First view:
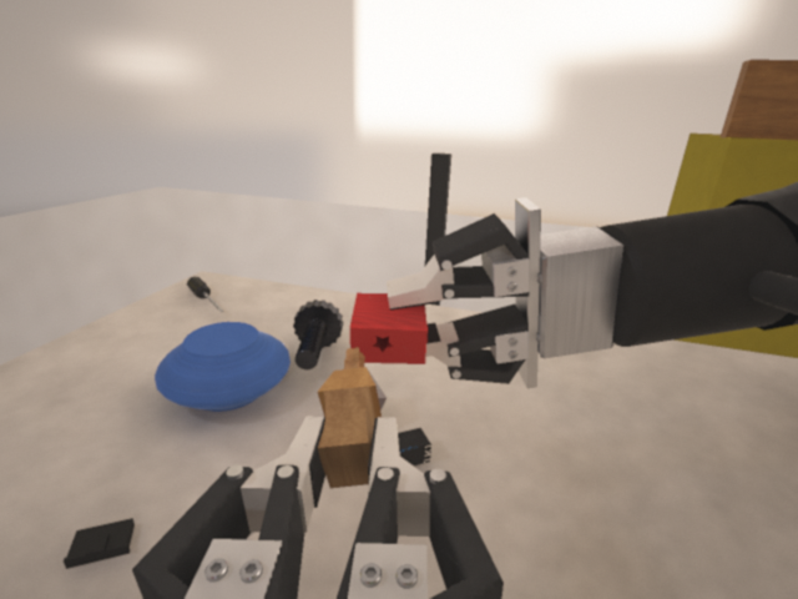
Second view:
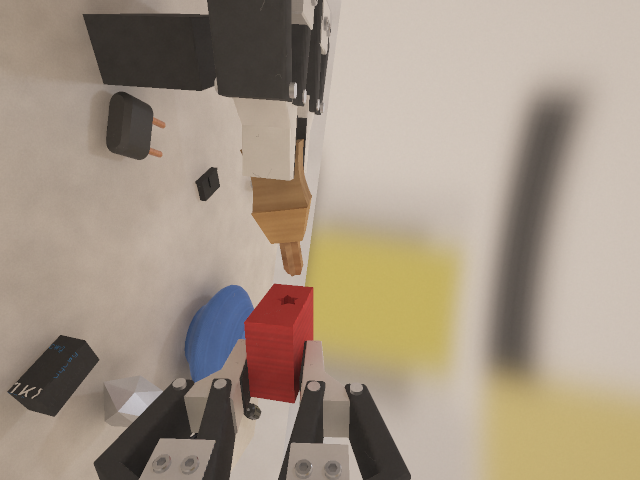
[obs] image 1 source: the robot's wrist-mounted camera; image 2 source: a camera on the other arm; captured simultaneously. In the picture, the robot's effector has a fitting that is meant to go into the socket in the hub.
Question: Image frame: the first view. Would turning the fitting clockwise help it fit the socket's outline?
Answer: Yes.
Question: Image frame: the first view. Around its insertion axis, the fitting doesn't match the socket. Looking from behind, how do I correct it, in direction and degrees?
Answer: Clockwise by 7°
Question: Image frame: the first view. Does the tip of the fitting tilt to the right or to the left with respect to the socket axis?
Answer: left
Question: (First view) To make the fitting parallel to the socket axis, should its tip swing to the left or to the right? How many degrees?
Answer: 4 degrees right
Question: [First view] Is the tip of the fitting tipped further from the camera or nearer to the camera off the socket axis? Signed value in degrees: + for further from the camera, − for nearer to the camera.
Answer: -7
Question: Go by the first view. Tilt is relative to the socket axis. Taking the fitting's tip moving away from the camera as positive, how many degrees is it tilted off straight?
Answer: -7°
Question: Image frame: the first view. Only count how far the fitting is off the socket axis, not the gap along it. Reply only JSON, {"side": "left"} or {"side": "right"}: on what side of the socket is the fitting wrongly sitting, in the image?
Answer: {"side": "left"}
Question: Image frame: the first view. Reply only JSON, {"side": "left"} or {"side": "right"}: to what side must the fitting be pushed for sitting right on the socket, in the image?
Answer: {"side": "right"}
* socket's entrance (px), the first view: (382, 343)
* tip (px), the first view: (354, 352)
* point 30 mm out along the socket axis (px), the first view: (379, 385)
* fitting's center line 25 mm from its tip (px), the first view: (352, 393)
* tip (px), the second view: (295, 273)
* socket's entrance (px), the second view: (287, 300)
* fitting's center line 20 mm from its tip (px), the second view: (288, 232)
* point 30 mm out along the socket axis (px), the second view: (285, 233)
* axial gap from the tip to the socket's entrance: 7.4 mm
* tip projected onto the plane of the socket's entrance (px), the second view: (295, 287)
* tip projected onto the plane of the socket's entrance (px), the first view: (356, 342)
